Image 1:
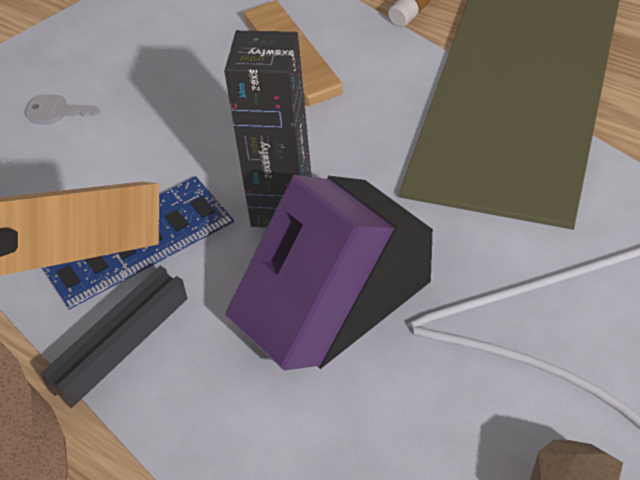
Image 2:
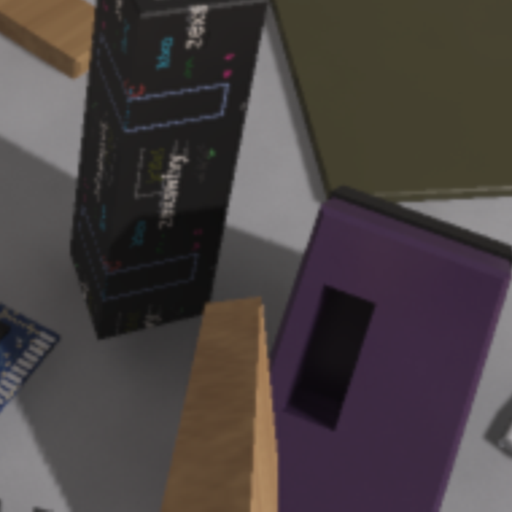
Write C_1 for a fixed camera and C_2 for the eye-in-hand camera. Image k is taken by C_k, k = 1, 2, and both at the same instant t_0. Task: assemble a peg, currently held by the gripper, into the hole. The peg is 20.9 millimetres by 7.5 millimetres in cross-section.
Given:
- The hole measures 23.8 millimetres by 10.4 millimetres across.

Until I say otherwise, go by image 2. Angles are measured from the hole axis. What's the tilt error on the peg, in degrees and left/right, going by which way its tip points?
8.8° left
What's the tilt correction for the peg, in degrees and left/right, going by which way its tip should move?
8.8° right
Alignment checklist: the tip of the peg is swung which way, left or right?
left
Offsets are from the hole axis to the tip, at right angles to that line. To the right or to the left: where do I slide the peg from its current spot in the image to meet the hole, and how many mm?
To the right, 4.4 mm
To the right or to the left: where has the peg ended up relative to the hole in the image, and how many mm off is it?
To the left, 4.4 mm
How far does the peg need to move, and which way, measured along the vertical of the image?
8.8 mm toward the bottom
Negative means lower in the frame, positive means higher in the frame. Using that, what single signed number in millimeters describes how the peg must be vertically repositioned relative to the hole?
-8.8 mm
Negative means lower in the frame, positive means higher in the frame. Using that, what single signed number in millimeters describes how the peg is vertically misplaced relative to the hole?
+8.8 mm
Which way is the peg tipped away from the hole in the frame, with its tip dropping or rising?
rising
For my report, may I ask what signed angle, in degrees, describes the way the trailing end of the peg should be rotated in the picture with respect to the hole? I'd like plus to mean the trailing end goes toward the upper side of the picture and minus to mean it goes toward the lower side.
+6.2°
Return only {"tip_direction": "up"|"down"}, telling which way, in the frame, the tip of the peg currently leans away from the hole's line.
{"tip_direction": "up"}
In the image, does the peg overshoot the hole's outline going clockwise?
No.
